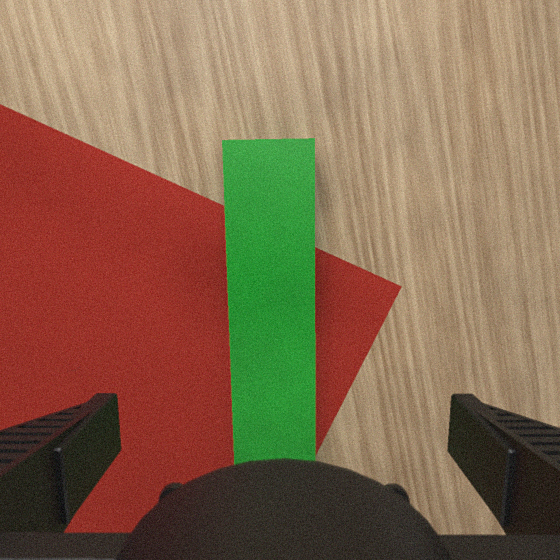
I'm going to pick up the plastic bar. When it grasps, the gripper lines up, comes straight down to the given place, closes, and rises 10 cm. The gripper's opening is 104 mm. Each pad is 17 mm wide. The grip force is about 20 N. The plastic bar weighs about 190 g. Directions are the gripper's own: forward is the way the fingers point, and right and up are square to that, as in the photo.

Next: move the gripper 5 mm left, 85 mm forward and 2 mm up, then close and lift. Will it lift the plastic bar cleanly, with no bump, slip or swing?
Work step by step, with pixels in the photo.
Open fingertips: [180, 335] and [369, 335]
Their height above the table: 12 mm
Way in: clear.
The fingers overlap it by 10 mm from their tips.
Width at the pads: 44 mm
Once gripped, the pads press on it head-on.
Weight: about 190 g
Center of mass: [273, 336], 2 mm horizontally from the middle of where it's gripped
The pads can hold that.
Answer: Yes.
